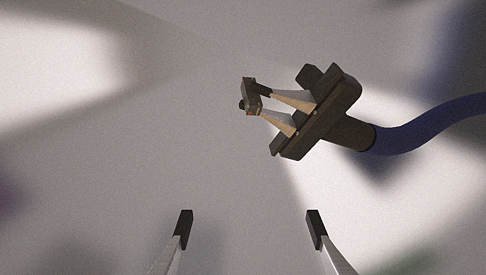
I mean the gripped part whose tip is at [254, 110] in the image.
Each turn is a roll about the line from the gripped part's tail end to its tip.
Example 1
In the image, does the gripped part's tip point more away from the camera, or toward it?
Toward
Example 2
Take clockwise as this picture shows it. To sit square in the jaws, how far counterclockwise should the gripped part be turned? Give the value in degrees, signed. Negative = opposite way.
-17
